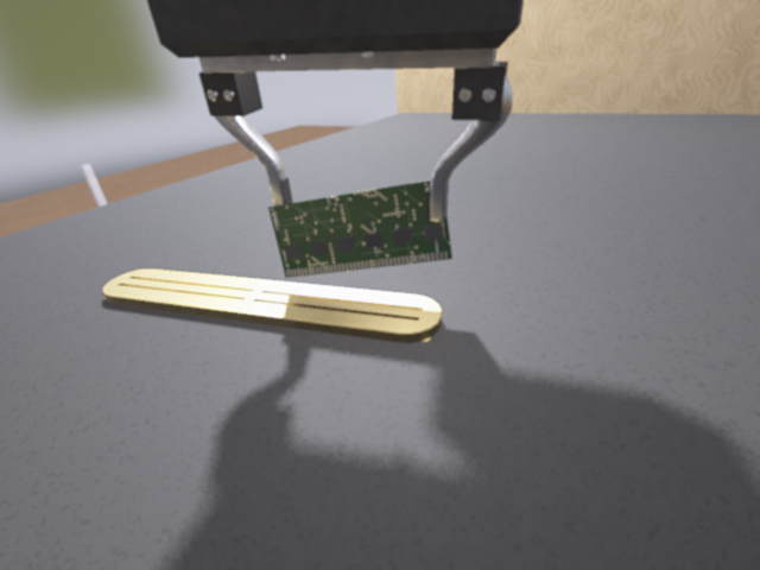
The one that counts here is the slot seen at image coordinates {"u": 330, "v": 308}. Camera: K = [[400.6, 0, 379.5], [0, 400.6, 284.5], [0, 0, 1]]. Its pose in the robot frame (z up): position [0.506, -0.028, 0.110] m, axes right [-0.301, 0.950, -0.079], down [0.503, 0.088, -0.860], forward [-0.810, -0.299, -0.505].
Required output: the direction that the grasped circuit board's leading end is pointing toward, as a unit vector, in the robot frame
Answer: [0.20, 0.16, -0.97]
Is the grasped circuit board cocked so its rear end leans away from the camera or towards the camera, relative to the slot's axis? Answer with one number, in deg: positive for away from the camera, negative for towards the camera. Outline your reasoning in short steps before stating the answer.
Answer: If it were straight, the grasped circuit board would be seen about 62° from end-on
It's seen about 77° from end-on
Its rear end leans 77 - 62 = 15° away from the camera, so its leading end points towards the camera
Final answer: 15
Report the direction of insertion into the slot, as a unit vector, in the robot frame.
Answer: [0.00, 0.00, -1.00]
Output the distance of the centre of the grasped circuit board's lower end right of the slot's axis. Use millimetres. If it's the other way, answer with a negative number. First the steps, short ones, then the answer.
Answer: Leading end at (364, 268), slot at (330, 308)
Gap along the axis ≈ 13.0 mm
Pushed straight in, it lands at (367, 291)
Its miss has a component of 38.8 px right
Scale that way ≈ 2.05 px/mm
Offset = 38.8 / 2.05 = 18.9 mm
Final answer: 18.9
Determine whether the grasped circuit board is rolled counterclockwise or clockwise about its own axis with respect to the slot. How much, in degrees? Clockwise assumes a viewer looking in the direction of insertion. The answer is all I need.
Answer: 6 degrees counterclockwise
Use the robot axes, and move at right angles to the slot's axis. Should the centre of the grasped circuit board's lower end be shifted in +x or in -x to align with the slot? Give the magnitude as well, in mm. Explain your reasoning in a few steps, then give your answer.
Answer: Move right ≈ -18.9 mm, along [-0.43, 0.90, 0.00]
Move away from the camera ≈ -10.8 mm, along [-0.90, -0.43, 0.00]
x: -18.9 × -0.43 + -10.8 × -0.9 = 17.8 mm
Final answer: 17.8 mm +x
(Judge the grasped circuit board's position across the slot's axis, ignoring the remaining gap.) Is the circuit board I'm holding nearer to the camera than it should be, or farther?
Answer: It's farther than it should be.
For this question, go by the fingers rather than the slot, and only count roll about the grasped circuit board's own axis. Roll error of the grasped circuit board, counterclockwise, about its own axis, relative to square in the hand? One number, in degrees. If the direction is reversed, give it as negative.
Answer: 5
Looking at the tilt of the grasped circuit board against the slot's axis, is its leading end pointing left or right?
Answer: right
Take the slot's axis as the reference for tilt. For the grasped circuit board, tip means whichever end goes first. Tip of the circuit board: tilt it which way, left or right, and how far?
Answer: 4° to the left
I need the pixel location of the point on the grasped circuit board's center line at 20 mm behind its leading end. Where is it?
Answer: (356, 228)
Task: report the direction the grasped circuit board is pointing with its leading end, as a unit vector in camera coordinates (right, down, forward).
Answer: [0.17, 0.95, 0.27]
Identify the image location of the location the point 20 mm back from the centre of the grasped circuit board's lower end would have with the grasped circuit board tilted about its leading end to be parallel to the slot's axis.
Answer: (360, 230)
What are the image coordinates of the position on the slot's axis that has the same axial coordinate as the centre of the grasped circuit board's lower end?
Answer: (326, 285)
